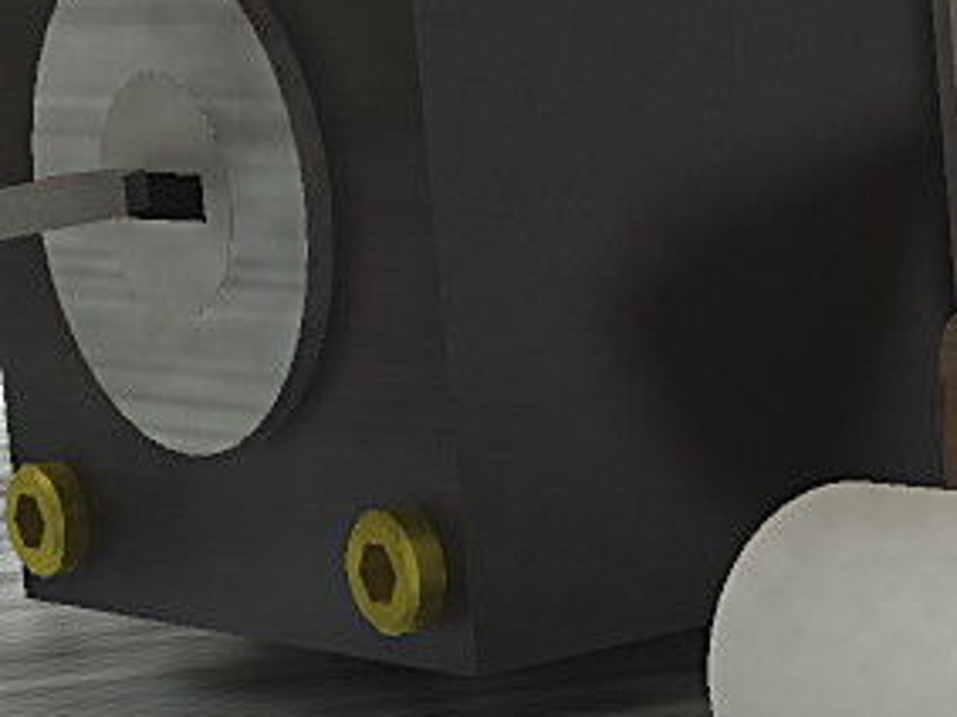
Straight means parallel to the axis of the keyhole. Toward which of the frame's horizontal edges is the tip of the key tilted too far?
Toward the top edge

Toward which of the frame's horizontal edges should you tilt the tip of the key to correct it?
Toward the bottom edge

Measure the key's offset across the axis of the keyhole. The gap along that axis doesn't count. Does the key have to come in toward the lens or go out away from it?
in

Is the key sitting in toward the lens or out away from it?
out

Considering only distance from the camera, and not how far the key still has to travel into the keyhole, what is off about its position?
It is too far from the camera

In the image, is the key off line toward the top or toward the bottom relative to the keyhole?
Toward the top
